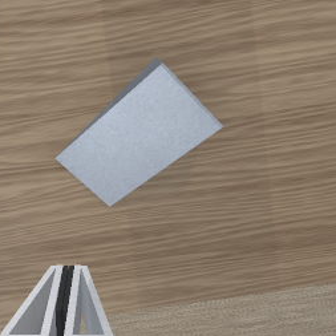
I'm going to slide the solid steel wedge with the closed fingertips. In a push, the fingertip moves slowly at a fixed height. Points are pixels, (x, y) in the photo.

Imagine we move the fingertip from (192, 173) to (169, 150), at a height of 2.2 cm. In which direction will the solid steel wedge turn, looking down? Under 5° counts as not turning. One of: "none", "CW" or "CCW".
none
